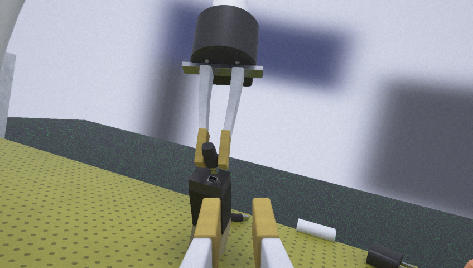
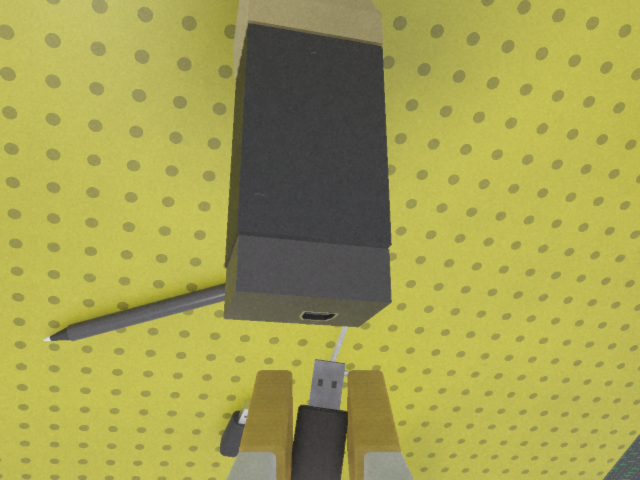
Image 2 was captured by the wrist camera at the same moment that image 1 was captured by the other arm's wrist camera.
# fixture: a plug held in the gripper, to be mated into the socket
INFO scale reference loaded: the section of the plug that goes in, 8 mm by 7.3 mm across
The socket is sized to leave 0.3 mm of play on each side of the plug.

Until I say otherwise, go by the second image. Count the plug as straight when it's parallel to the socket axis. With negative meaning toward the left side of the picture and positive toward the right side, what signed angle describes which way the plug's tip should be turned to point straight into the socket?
-8.0°
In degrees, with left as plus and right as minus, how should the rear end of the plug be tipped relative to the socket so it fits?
-8.0°
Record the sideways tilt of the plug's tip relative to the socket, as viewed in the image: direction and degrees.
Right, 8.0°
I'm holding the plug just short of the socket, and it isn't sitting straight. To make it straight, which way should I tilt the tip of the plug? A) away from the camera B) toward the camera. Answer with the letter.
A
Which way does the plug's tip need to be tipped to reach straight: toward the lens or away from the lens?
Away from the lens, by 9.0°.
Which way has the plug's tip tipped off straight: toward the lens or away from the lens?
Toward the lens, by 9.0°.
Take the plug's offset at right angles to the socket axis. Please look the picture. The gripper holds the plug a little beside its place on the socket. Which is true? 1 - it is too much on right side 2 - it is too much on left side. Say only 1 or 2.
1
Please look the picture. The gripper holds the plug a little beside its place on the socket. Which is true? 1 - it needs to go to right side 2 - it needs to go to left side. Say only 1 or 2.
2
